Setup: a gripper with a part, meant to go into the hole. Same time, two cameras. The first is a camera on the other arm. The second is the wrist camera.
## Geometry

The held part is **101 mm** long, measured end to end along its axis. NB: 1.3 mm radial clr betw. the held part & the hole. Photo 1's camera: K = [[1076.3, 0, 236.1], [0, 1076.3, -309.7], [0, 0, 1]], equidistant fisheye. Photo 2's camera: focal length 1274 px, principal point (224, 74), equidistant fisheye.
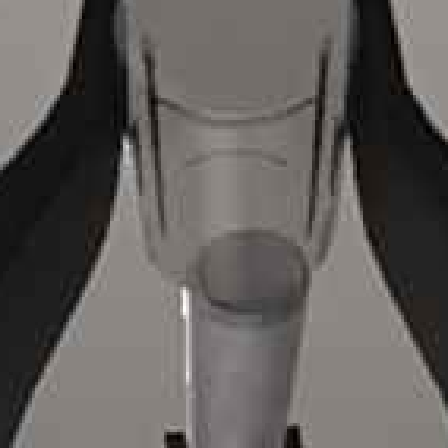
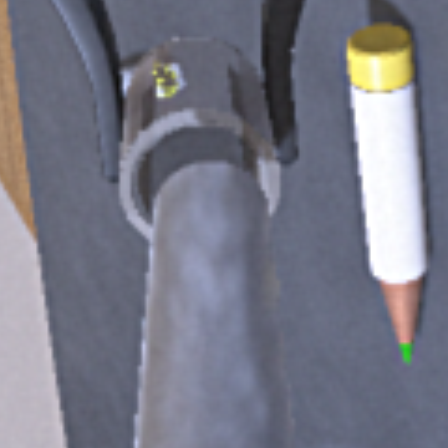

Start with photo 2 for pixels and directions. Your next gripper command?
Shift the part 1.5 mm left and 1.3 mm to the far side. Then guide it straight in.
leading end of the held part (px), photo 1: (248, 271)
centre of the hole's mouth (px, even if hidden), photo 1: (236, 216)
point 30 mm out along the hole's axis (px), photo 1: (236, 321)
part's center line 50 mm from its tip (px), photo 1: (238, 409)
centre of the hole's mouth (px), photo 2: (200, 184)
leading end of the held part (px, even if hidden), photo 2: (211, 210)
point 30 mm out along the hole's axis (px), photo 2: (205, 274)
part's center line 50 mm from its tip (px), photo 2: (214, 396)
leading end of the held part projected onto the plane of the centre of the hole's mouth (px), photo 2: (209, 176)
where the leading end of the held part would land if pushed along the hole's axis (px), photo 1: (248, 224)
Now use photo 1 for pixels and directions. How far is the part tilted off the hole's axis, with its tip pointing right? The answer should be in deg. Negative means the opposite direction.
+1
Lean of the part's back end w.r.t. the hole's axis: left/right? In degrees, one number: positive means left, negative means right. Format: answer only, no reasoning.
+1
